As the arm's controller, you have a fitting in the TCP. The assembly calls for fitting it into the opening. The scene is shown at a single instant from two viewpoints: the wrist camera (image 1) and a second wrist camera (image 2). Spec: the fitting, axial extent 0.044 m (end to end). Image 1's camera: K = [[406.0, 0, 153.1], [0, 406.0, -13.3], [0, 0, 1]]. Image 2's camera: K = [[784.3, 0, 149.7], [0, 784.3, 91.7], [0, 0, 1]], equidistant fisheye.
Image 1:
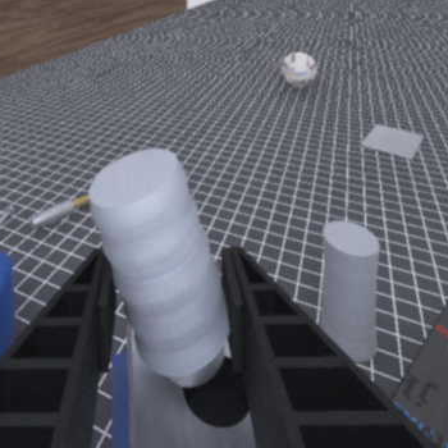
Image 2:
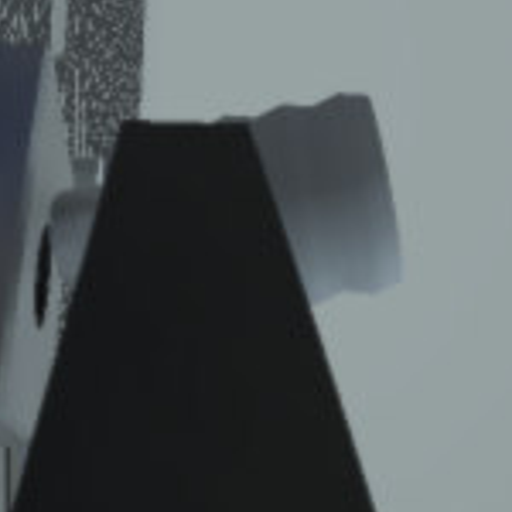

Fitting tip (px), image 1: (195, 355)
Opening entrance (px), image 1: (217, 387)
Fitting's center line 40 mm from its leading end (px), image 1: (139, 192)
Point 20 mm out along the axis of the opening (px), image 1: (216, 303)
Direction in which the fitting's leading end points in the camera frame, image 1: [0.32, 0.95, 0.00]
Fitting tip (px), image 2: (68, 241)
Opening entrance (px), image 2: (43, 276)
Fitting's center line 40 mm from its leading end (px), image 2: (353, 192)
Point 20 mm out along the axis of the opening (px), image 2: (182, 286)
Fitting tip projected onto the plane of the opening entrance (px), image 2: (43, 239)
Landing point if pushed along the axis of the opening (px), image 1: (195, 369)
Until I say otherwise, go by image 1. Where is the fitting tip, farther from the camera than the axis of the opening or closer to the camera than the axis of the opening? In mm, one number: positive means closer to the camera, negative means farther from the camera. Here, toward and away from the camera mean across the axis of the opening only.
-3
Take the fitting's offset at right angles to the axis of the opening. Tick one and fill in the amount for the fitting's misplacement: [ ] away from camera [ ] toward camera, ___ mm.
Away from camera, 3 mm
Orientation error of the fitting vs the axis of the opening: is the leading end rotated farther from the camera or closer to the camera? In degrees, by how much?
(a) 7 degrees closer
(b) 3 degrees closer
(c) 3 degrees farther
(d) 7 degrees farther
b
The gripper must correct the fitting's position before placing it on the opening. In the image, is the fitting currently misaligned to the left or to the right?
To the left
